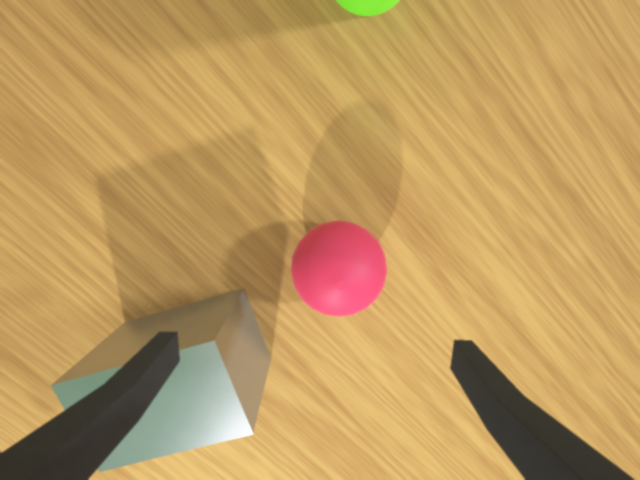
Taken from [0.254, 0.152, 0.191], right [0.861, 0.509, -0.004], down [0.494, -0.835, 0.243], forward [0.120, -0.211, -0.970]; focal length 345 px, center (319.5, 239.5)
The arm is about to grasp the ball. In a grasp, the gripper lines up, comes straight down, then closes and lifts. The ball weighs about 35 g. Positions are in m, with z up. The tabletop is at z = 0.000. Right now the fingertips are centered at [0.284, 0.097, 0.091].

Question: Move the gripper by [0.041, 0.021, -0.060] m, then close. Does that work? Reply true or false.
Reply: false

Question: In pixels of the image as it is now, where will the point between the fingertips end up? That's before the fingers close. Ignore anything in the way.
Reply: [410, 289]

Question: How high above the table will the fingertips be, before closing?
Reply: 0.030 m
